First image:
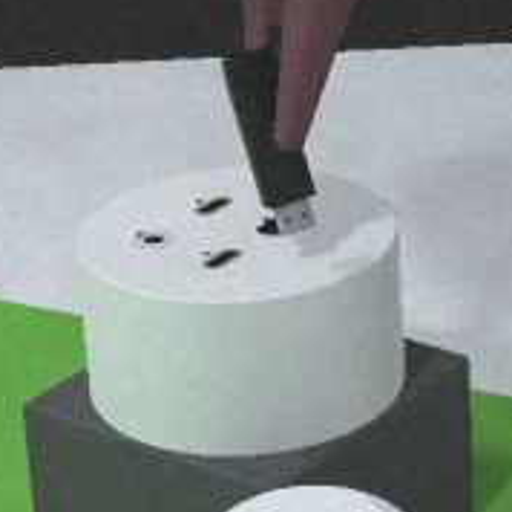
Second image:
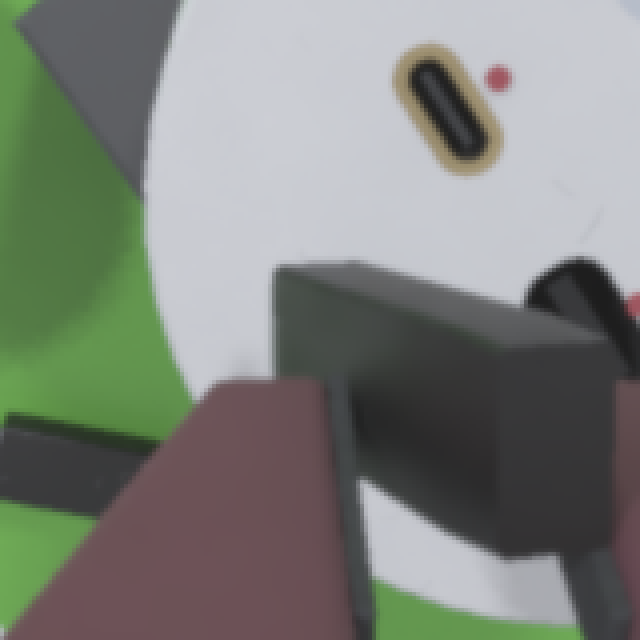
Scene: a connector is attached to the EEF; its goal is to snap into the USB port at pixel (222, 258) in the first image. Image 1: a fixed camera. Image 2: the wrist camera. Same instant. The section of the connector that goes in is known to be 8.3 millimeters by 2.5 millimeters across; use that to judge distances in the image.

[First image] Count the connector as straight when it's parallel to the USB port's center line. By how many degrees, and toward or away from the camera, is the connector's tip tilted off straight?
14 degrees, toward the camera.
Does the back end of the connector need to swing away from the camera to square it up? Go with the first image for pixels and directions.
No
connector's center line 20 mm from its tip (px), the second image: [389, 375]
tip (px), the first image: [298, 231]
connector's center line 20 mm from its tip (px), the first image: [273, 145]
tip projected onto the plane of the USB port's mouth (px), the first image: [301, 269]
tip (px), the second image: [284, 328]
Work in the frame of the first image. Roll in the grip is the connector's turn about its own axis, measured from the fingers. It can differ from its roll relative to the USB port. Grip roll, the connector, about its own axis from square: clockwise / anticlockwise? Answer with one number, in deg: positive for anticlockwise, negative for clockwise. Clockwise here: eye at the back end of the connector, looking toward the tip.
1
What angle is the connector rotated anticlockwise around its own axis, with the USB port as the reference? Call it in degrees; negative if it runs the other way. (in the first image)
-35
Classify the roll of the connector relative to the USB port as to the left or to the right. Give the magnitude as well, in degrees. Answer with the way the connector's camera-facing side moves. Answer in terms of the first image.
35° left
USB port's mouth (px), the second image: [448, 110]
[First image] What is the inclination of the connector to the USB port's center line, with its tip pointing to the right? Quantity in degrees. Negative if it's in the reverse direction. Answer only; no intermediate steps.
13
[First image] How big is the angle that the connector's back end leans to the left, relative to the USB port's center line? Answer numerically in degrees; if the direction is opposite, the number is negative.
13
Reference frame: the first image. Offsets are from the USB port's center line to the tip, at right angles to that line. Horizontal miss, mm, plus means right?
17 mm
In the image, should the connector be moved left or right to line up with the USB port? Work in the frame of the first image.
Left
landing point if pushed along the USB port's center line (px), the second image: [280, 292]
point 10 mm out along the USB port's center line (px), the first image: [219, 218]
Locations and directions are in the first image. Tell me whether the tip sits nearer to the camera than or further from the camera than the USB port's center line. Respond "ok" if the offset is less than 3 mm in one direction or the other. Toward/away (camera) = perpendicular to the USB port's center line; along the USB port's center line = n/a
nearer
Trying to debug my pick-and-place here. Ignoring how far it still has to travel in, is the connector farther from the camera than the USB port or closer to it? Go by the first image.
Closer
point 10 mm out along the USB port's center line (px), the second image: [467, 135]
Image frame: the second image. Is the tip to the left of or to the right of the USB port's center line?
left
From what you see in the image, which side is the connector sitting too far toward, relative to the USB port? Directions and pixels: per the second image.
The left
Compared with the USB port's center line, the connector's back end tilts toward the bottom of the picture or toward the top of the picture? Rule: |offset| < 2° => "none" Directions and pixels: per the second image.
up
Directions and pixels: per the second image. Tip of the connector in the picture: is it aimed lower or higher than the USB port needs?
lower
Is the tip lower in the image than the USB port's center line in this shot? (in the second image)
yes
